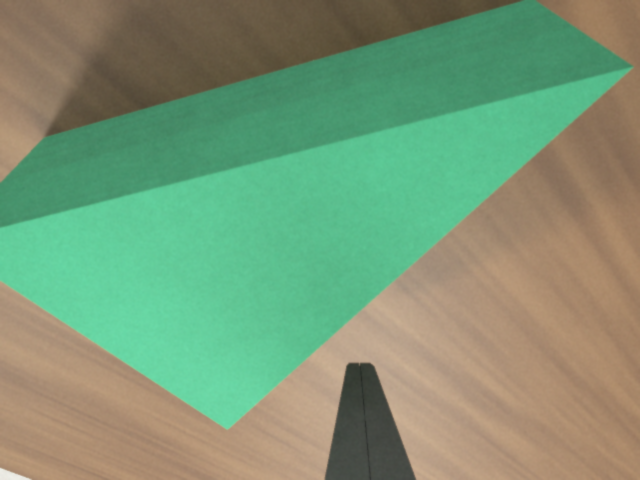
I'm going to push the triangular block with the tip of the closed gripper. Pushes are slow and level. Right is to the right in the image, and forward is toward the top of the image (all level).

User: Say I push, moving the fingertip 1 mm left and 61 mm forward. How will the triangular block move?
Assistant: It slides, and turns counterclockwise by about 25° (seen from above).

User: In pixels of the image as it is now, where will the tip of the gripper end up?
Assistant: (371, 121)

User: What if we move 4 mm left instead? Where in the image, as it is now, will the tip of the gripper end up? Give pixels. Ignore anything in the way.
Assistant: (342, 371)

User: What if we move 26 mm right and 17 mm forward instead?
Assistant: (489, 320)

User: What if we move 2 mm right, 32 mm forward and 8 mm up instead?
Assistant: (383, 294)

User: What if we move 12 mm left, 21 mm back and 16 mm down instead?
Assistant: (309, 368)
